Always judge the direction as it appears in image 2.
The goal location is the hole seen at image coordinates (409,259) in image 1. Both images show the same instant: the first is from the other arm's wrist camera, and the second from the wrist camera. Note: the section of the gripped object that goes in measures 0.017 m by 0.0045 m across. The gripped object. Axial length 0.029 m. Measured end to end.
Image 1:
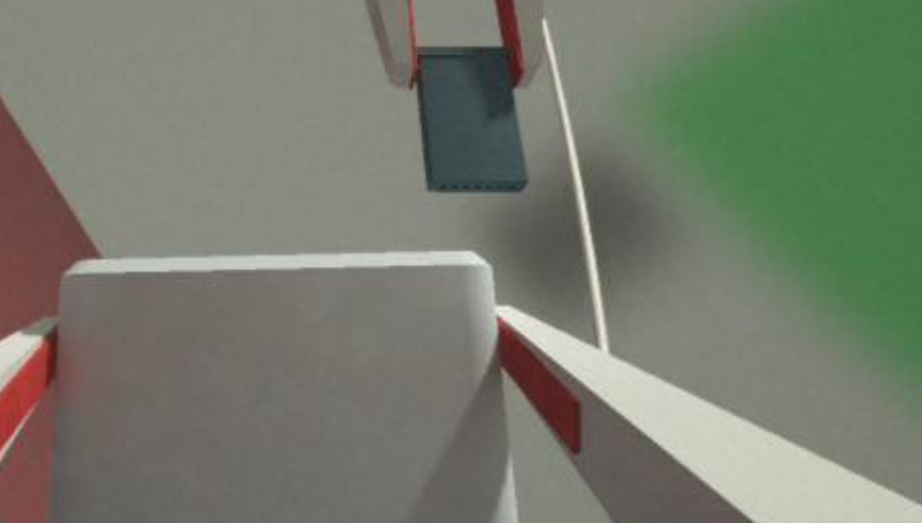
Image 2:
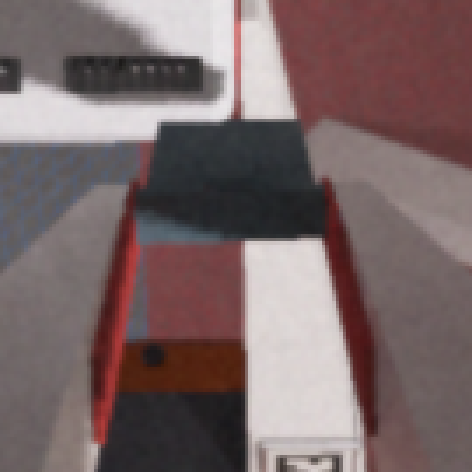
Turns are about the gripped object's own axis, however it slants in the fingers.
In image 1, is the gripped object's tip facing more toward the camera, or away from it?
Toward
